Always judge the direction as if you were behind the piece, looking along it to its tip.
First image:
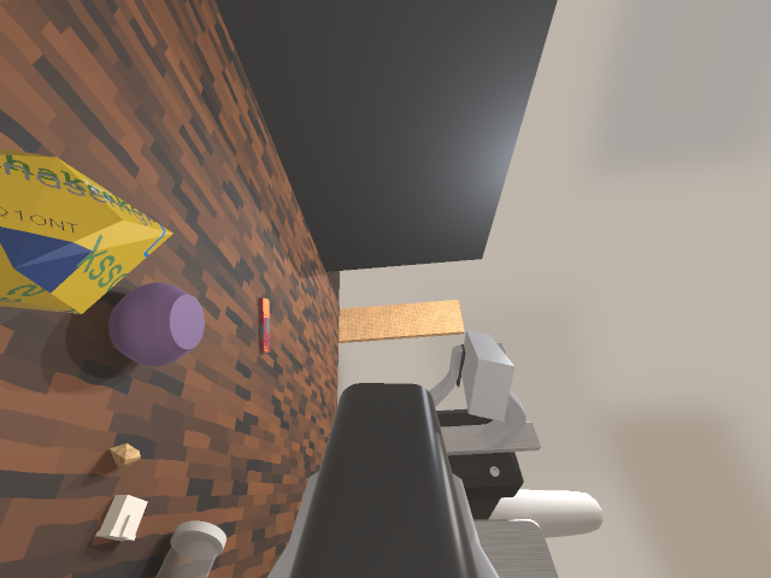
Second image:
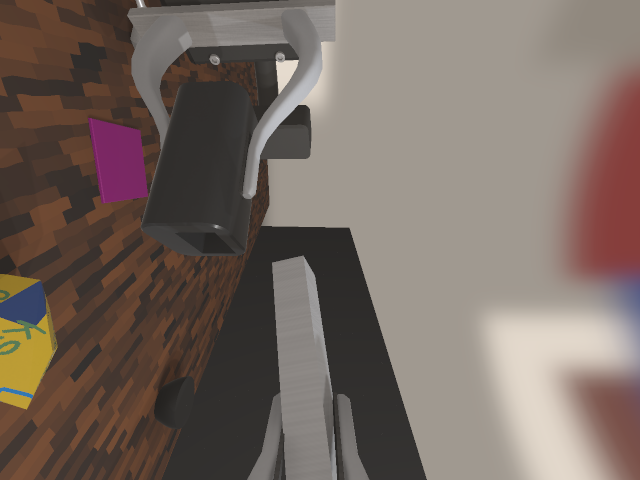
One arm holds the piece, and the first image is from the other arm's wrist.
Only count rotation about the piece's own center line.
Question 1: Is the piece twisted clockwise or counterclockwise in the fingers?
counterclockwise
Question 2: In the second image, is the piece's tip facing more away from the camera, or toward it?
away
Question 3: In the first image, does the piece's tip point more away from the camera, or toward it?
toward
